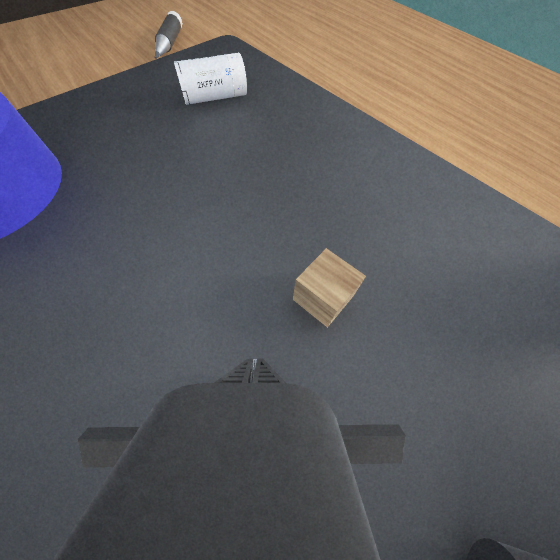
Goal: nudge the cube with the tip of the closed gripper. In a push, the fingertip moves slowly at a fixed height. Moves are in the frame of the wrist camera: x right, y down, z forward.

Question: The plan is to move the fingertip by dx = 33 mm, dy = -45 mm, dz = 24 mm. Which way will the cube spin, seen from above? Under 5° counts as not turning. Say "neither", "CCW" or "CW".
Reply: CW

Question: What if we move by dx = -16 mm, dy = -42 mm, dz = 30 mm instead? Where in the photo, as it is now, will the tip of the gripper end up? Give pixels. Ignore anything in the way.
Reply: [234, 285]
